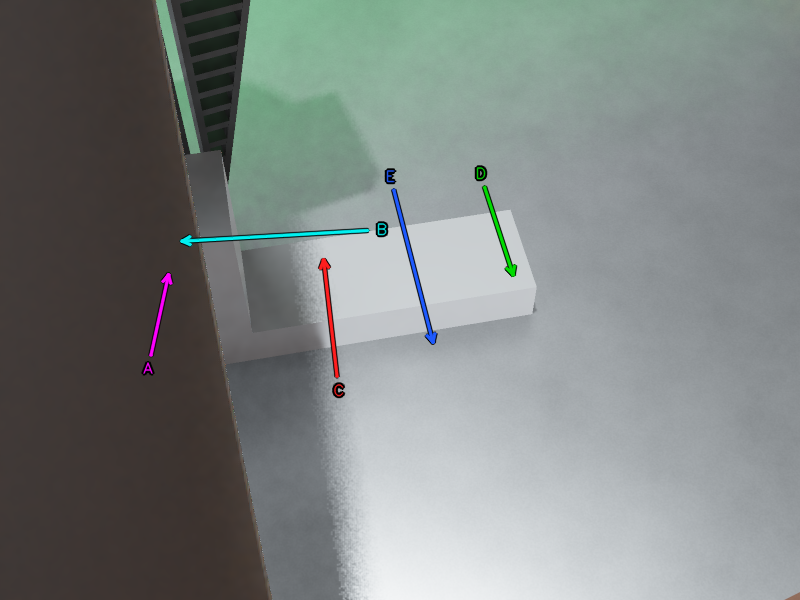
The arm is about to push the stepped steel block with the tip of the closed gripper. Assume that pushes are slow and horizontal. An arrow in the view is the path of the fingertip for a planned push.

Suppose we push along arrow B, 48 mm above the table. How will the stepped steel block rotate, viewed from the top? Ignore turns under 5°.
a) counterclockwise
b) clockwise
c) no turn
c
